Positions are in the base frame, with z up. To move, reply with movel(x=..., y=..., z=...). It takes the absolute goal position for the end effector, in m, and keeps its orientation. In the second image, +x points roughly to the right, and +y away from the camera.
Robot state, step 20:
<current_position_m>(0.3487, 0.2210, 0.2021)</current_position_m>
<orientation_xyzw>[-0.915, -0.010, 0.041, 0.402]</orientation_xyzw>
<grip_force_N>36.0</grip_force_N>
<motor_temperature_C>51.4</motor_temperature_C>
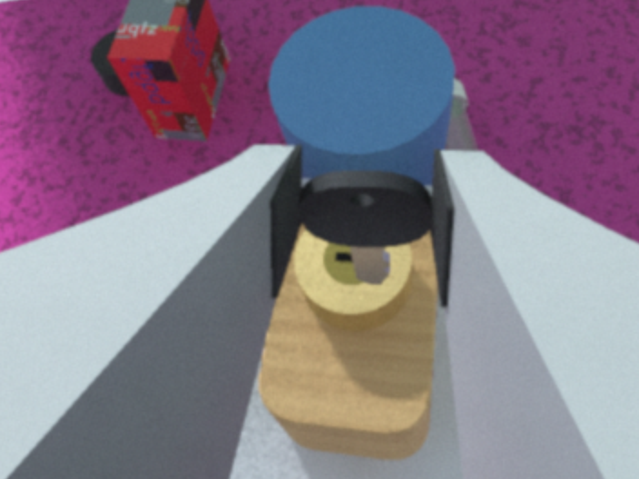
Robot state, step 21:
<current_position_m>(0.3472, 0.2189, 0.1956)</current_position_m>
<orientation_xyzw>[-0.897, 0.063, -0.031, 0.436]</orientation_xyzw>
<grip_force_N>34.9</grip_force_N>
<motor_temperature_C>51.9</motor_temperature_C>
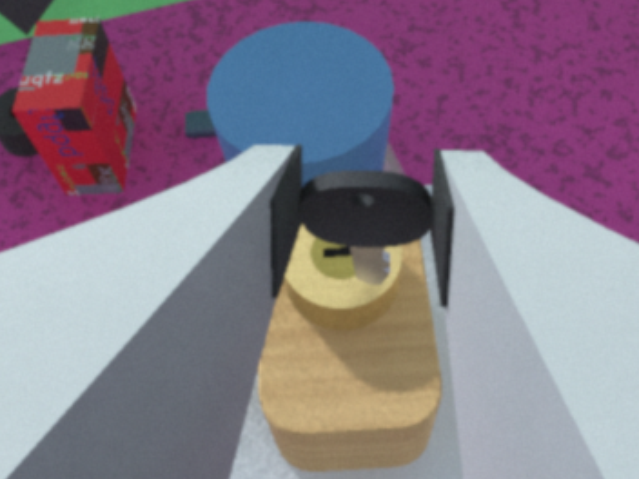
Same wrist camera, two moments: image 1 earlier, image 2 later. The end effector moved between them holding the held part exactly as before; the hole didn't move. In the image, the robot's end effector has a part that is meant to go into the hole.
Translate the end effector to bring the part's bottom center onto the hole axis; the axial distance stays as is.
movel(x=0.3406, y=0.2278, z=0.1956)

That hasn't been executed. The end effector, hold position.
movel(x=0.3472, y=0.2189, z=0.1956)

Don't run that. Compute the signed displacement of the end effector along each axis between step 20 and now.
(-0.0015, -0.0021, -0.0065)
